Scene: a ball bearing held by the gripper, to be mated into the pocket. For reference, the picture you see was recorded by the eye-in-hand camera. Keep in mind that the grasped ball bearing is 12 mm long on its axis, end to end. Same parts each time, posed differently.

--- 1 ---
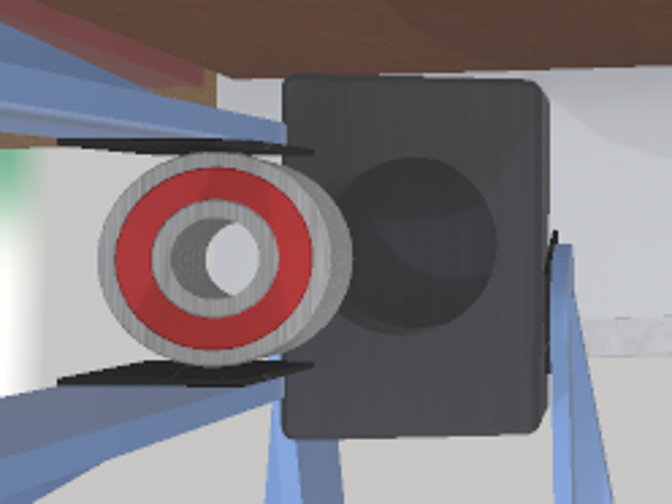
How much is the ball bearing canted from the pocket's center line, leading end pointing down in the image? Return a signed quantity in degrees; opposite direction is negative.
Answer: 2
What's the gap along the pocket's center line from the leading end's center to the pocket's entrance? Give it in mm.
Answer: Can't tell exactly when looking along the axis: probably 14 to 33 mm. A look from the side would help.

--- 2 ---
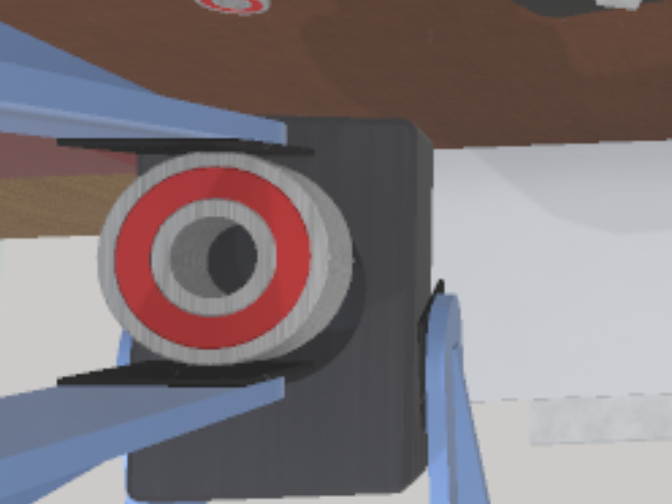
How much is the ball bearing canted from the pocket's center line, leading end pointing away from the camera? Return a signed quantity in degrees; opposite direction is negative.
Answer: -3
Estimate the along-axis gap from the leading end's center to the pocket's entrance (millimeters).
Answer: 11 mm

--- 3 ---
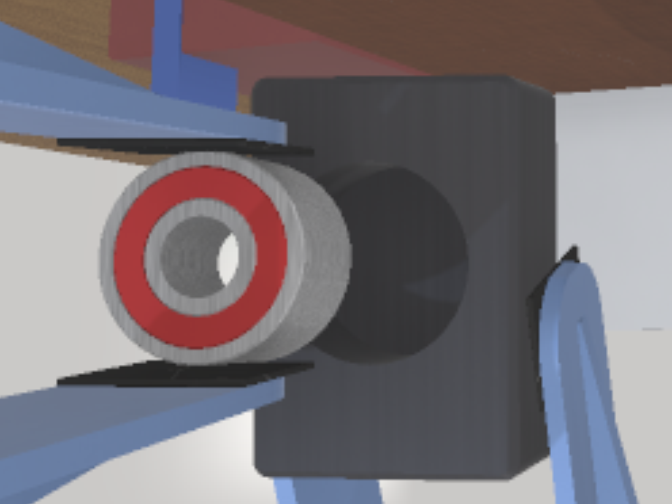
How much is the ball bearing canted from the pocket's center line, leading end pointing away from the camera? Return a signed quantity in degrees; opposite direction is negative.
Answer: 0
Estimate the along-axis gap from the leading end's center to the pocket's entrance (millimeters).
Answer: 3 mm

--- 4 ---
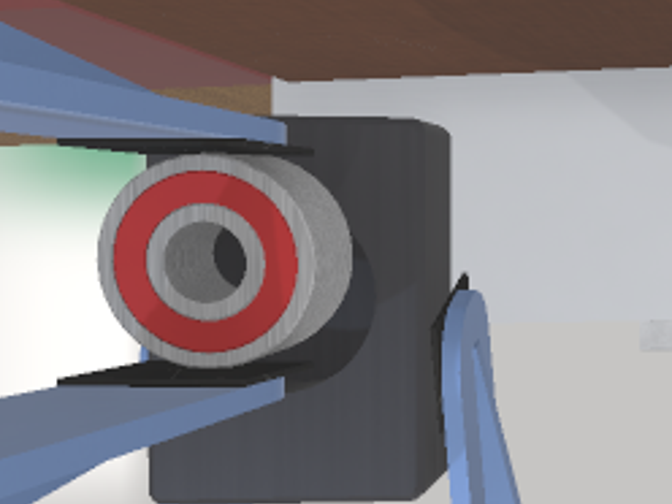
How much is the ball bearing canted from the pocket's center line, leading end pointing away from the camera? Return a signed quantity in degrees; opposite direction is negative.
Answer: -5
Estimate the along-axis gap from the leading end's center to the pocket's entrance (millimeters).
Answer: 7 mm

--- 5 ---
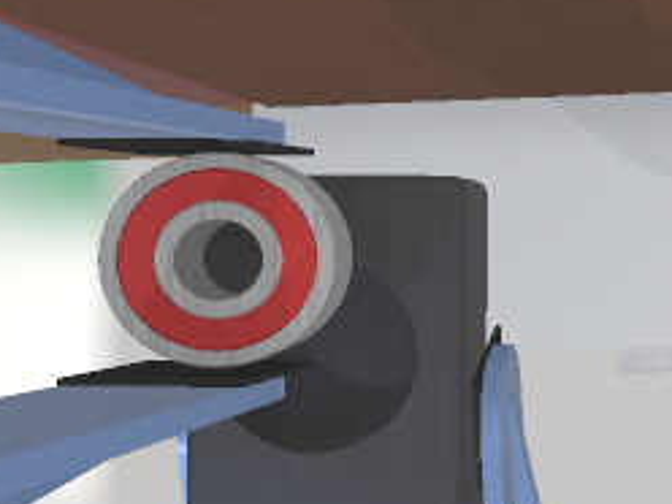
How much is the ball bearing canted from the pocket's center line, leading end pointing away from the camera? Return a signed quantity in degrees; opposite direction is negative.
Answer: 6
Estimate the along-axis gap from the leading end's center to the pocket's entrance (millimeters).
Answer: 6 mm

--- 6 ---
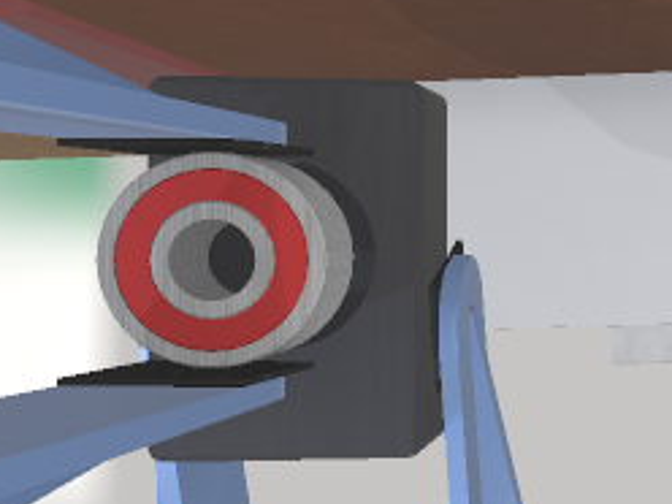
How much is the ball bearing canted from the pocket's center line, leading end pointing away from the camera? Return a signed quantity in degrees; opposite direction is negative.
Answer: 0
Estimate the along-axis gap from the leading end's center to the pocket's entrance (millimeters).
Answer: 10 mm

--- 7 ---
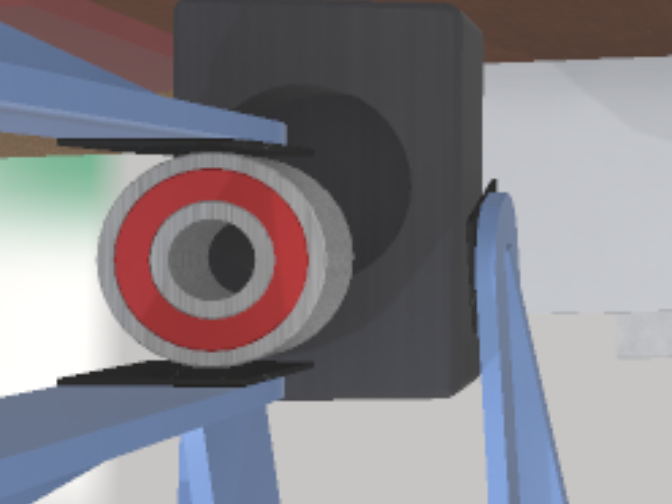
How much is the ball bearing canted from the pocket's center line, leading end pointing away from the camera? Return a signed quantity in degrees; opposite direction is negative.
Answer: 0
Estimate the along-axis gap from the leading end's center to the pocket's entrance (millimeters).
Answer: 1 mm

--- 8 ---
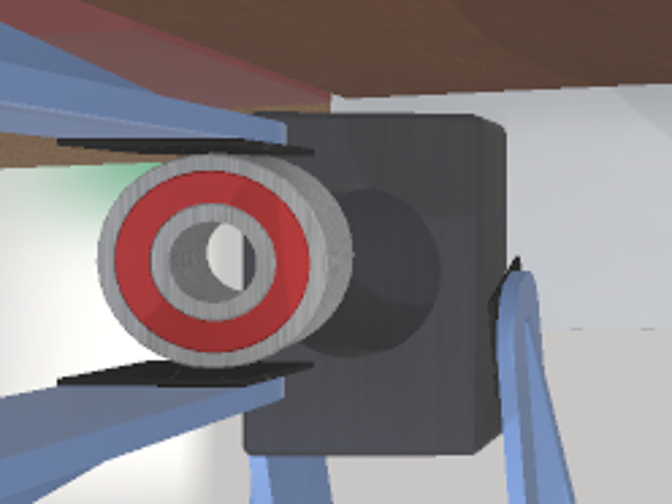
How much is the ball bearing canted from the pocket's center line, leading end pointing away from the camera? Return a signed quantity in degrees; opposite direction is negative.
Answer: 4
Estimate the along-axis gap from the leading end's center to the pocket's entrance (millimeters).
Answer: 28 mm
